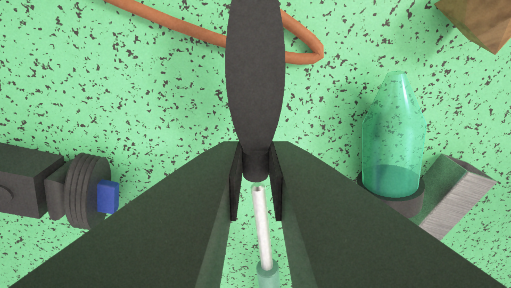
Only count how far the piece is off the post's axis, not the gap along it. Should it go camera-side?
No.
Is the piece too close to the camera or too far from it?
Too close
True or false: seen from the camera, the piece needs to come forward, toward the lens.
False
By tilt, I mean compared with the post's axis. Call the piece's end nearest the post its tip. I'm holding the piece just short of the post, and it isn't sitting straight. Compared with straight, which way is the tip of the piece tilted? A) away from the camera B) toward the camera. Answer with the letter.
A
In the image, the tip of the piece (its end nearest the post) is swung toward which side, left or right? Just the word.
left
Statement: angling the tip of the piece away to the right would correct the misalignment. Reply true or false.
true
